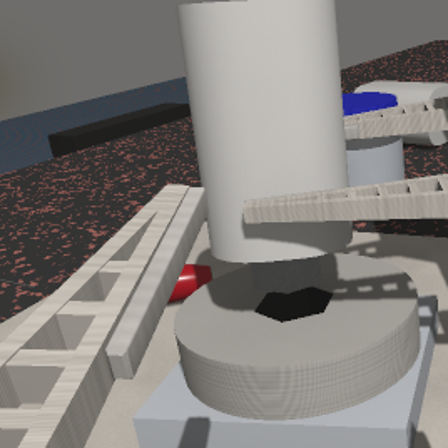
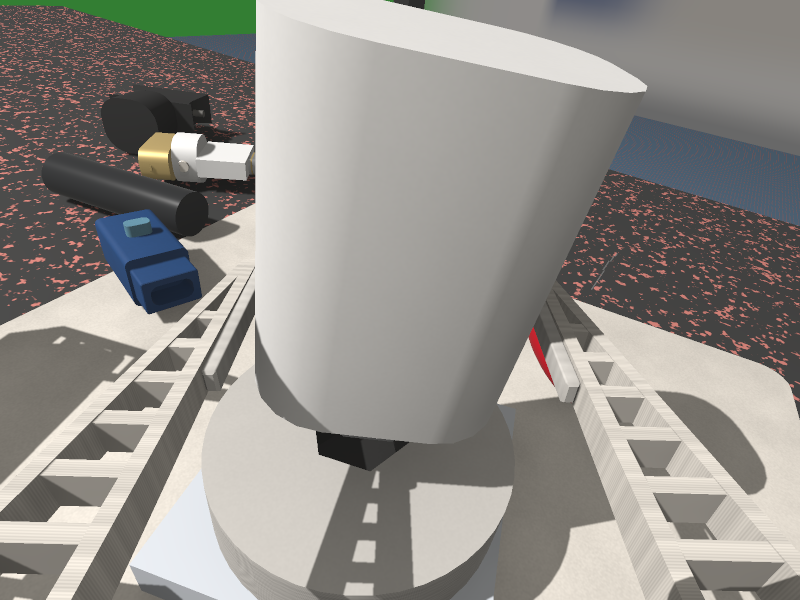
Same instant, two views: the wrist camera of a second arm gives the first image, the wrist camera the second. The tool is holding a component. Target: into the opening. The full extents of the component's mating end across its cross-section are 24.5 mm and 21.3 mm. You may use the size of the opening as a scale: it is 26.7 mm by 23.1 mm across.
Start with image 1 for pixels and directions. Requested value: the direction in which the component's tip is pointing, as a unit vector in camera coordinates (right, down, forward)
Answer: [0.05, 0.95, 0.31]

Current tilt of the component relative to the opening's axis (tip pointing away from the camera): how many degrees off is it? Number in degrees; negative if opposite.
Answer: -4.3

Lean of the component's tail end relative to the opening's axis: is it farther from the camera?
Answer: Yes

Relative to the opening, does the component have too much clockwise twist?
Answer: No.

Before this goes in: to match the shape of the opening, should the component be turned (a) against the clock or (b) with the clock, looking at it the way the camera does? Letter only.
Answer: b

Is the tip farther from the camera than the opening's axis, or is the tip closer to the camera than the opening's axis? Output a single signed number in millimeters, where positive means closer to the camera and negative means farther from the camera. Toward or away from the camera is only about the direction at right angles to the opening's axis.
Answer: -1.8

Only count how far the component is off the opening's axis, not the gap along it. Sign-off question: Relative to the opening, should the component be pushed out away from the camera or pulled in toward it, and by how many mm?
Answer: In toward the camera, 1.8 mm

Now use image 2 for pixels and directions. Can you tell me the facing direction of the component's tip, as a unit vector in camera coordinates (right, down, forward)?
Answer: [-0.19, 0.78, 0.60]

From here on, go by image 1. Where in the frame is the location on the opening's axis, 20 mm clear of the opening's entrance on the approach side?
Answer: [286, 245]

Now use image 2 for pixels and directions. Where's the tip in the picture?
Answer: [369, 405]

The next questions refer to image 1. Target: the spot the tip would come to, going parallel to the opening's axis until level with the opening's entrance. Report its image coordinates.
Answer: [291, 300]

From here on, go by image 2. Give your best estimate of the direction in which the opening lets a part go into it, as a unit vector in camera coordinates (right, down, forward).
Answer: [-0.12, 0.80, 0.58]

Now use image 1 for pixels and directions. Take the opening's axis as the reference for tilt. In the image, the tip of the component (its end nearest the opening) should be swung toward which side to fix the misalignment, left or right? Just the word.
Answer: right

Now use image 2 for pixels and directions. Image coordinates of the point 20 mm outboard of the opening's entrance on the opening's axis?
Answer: [366, 372]

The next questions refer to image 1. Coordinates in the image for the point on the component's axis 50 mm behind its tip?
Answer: [271, 124]

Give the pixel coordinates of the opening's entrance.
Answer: [294, 302]

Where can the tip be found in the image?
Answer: [288, 280]

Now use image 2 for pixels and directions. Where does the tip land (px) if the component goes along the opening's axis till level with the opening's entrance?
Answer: [367, 424]

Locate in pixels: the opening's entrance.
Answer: [360, 426]

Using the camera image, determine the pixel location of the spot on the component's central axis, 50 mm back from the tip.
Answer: [408, 235]
